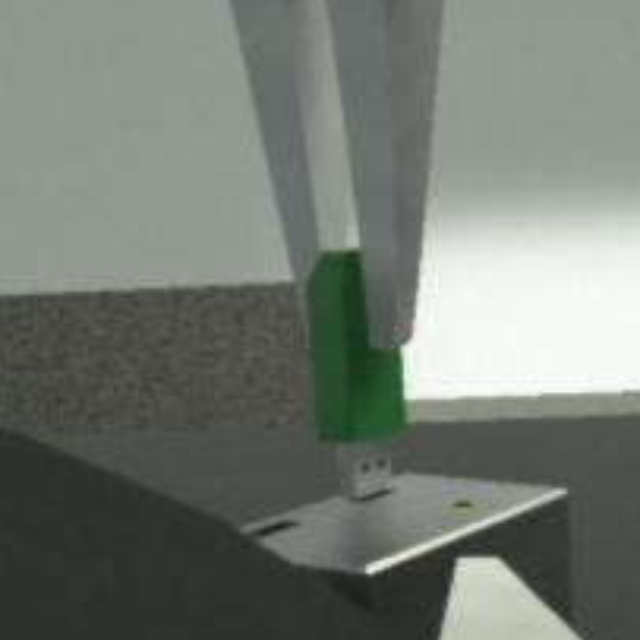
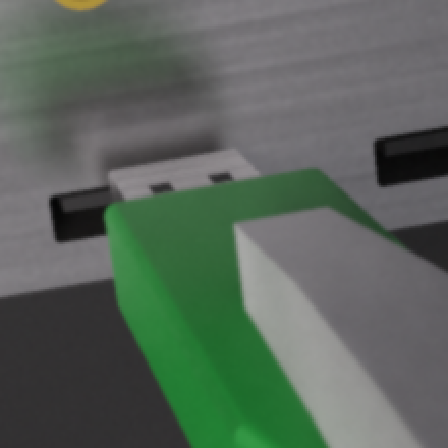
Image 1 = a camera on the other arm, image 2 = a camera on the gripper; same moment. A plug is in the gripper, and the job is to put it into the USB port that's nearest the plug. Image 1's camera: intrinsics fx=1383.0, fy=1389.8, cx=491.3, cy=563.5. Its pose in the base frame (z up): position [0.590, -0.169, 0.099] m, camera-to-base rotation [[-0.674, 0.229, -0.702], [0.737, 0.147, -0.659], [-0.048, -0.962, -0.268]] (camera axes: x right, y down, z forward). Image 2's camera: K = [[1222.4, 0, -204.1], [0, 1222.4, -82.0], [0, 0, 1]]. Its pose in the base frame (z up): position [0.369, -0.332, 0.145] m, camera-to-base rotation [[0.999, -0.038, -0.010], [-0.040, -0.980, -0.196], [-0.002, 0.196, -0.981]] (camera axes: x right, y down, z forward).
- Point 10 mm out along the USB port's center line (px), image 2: (145, 258)
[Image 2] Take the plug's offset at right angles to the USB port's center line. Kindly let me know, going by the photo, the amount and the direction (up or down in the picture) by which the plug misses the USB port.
Up, 3.7 mm
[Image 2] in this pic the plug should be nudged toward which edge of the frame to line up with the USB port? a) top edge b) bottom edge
b
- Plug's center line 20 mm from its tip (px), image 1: (360, 395)
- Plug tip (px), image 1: (366, 492)
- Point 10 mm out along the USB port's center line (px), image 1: (369, 448)
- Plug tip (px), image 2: (174, 181)
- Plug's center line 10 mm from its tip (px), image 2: (210, 227)
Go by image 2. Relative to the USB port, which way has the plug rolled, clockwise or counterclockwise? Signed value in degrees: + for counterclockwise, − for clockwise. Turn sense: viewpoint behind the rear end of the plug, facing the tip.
0
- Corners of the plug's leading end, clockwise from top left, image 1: (339, 497), (376, 485), (393, 487), (356, 499)
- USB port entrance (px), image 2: (116, 209)
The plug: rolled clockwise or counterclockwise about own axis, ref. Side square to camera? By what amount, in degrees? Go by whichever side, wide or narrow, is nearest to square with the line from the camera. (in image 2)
27° clockwise
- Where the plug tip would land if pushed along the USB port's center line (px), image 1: (367, 501)
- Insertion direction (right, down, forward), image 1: [0.05, 0.96, 0.27]
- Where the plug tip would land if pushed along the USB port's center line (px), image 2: (168, 172)
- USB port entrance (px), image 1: (372, 495)
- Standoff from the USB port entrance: 2.1 mm
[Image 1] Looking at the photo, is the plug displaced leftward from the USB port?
Yes
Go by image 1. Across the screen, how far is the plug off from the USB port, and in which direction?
1.2 mm to the left
